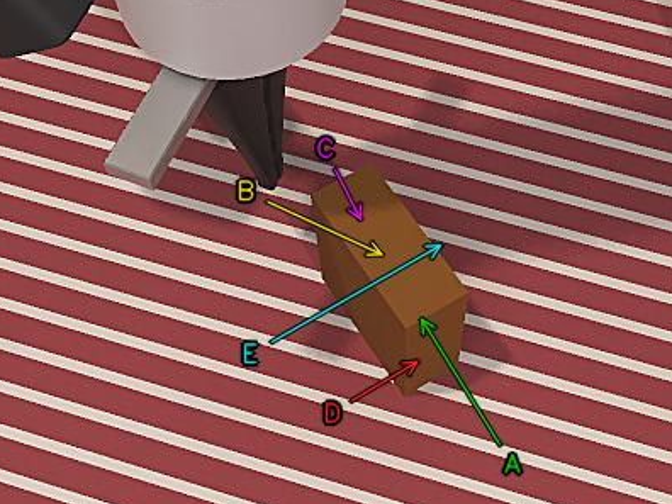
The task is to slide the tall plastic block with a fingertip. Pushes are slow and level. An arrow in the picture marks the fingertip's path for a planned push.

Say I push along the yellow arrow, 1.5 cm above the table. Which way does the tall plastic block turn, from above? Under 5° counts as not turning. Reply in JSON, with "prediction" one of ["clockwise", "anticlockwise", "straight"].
{"prediction": "clockwise"}
